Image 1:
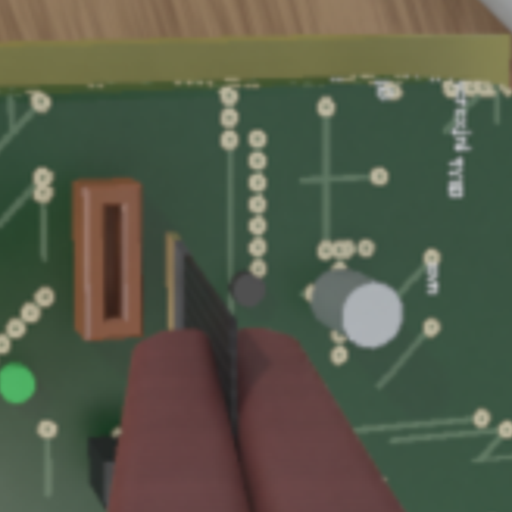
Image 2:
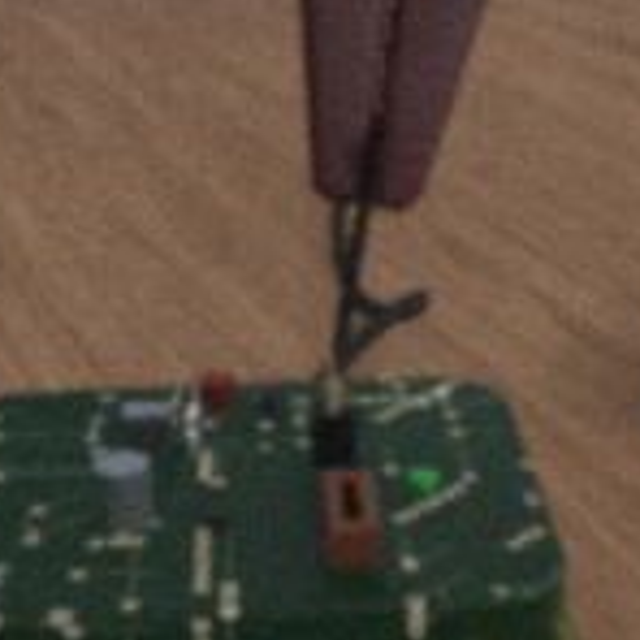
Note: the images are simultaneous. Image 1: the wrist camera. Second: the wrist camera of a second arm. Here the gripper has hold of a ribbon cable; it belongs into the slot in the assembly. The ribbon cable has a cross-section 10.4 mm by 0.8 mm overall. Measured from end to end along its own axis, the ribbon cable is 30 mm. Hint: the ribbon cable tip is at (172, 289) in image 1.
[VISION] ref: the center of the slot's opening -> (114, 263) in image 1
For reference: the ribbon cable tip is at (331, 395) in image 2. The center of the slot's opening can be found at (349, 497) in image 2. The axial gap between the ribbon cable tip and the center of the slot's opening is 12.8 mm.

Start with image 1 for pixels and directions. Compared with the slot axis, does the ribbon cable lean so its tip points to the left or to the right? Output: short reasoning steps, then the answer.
Tip at (172, 289)
30 mm back along its center line: (232, 400)
If it were straight, that would be at (316, 395)
The difference has a component of 80.6 px to the left
At about 14.86 px/mm, that's 80.6 / 14.86 = 5.4 mm
Its tail end leans asin(5.4 / 30) = 10° that way, so its tip points to the right
Answer: right
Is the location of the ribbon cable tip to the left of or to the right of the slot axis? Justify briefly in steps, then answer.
Tip at (172, 289), slot at (114, 263)
Gap along the axis ≈ 12.8 mm
Pushed straight in, it lands at (133, 261)
Its miss has a component of 18.2 px to the right
Scale that way ≈ 9.63 px/mm
Offset = 18.2 / 9.63 = 1.9 mm
Answer: right
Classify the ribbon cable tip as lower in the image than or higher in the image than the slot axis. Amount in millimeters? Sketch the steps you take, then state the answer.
Tip at (172, 289), slot at (114, 263)
Gap along the axis ≈ 12.8 mm
Pushed straight in, it lands at (133, 261)
Its miss has a component of 1.3 px toward the top of the picture
Scale that way ≈ 9.83 px/mm
Offset = 1.3 / 9.83 = 0.1 mm
Answer: 0.1 mm higher
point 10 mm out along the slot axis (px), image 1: (142, 285)
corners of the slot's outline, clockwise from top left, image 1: (104, 206), (123, 205), (124, 318), (106, 320)
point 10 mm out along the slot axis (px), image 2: (348, 417)
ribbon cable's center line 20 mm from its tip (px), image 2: (361, 221)
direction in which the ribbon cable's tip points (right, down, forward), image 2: [-0.15, 0.87, 0.47]
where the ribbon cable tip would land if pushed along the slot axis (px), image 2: (333, 498)
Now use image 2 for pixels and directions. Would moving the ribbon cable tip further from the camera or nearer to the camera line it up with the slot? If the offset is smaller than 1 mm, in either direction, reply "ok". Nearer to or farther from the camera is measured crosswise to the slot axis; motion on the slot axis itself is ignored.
ok
